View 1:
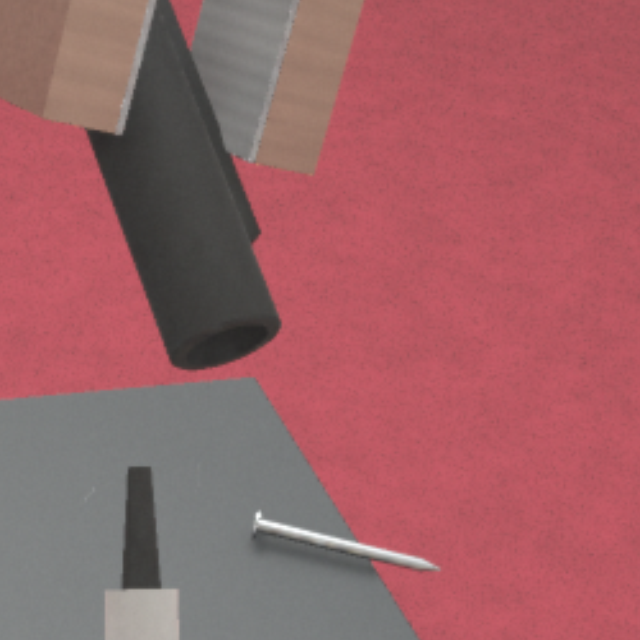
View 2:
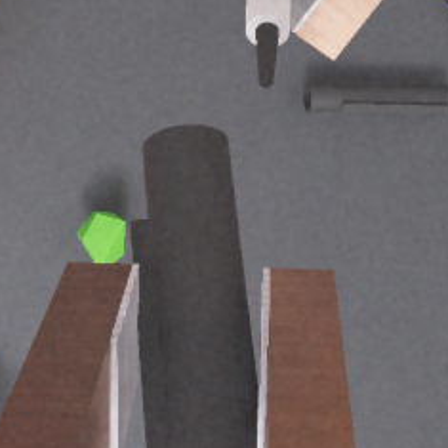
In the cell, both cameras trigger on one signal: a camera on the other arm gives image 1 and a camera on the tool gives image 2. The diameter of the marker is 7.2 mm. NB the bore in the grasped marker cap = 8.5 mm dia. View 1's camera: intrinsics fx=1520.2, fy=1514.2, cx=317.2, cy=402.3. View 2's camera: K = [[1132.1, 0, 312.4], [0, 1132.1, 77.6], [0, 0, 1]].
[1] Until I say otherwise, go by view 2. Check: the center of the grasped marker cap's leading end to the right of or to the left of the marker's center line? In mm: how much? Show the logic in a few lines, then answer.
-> Leading end at (185, 143), marker at (265, 82)
Gap along the axis ≈ 12.3 mm
Pushed straight on, it lands at (191, 80)
Its miss has a component of 73.8 px to the left
Scale that way ≈ 7.1 px/mm
Offset = 73.8 / 7.1 = 10.4 mm
Answer: Left, 10.4 mm

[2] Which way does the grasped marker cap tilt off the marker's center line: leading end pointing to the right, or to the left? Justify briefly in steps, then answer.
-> Leading end at (185, 143)
30 mm back along its center line: (207, 366)
If it were straight, that would be at (165, 333)
The difference has a component of 43.3 px to the right
At about 8.59 px/mm, that's 43.3 / 8.59 = 5.0 mm
Its tail end leans asin(5.0 / 30) = 10° that way, so its leading end points to the left
Answer: Left

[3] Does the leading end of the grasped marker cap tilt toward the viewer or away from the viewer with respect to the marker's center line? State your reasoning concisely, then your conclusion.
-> If it were straight, the grasped marker cap would be seen about 46° from end-on
It's seen about 64° from end-on
Its tail end leans 64 - 46 = 18° away from the viewer, so its leading end points toward the viewer
Answer: Toward

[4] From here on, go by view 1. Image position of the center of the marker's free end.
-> (139, 467)

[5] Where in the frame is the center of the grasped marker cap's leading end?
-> (227, 345)

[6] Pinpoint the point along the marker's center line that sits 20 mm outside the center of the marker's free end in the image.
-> (136, 254)

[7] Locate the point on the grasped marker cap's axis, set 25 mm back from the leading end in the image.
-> (144, 126)

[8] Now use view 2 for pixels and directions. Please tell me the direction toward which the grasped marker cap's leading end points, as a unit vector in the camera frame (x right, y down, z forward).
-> [-0.14, -0.87, 0.47]

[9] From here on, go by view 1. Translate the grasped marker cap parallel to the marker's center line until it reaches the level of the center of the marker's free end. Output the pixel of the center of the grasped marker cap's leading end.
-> (230, 472)

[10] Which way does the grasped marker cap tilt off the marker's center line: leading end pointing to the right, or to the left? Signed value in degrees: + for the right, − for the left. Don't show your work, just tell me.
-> 18
